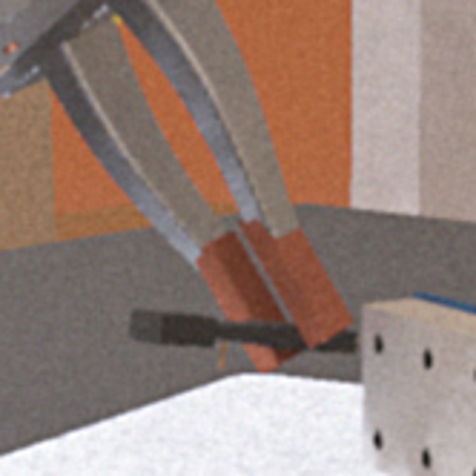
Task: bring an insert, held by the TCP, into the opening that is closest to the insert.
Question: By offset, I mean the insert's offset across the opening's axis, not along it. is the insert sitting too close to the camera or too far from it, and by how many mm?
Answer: too far from the camera, 7.3 mm

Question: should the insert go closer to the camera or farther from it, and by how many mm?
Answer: closer to the camera, 7.3 mm

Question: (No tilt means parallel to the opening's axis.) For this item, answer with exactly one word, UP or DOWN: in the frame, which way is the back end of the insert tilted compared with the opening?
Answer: UP

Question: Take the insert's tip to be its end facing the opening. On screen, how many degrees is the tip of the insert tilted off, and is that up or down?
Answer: 7°, down

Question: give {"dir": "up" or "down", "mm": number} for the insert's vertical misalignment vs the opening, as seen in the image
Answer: {"dir": "up", "mm": 1.5}

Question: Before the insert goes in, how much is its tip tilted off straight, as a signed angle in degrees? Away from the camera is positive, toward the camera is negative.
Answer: +14°

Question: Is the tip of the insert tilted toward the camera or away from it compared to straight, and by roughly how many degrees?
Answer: Away from the camera, 14°
